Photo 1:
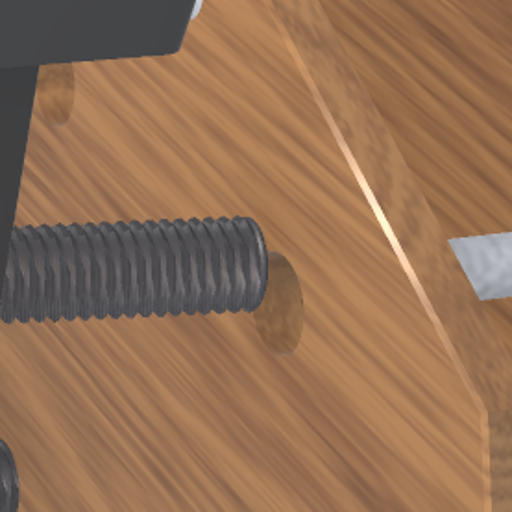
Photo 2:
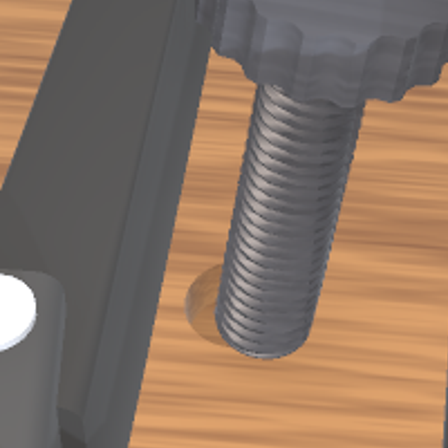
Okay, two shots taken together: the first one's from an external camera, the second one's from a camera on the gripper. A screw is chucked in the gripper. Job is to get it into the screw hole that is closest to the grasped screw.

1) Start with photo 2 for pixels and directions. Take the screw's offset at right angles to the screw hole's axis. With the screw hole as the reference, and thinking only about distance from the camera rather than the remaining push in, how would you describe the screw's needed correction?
Further from the camera
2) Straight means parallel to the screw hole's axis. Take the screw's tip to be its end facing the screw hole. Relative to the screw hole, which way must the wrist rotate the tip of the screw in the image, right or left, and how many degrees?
Right, 8 degrees
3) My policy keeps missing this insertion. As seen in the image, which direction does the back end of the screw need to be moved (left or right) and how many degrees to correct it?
Left, 8 degrees
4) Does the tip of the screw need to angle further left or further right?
Further right
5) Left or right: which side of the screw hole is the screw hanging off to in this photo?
right
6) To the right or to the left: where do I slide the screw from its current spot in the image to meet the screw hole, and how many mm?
To the left, 2.0 mm
